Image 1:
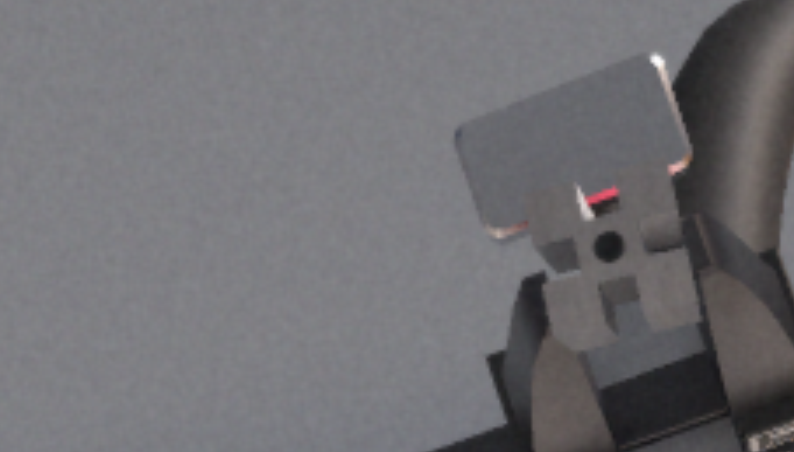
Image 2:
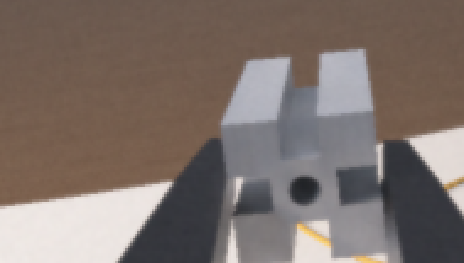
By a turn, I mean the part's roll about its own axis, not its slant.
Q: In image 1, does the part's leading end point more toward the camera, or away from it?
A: toward
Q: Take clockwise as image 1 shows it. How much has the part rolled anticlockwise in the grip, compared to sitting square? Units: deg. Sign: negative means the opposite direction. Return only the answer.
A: -7
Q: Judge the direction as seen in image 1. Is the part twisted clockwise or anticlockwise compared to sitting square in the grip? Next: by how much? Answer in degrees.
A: 7 degrees clockwise
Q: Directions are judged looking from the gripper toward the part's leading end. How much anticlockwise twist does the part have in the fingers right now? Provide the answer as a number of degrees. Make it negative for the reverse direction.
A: 7
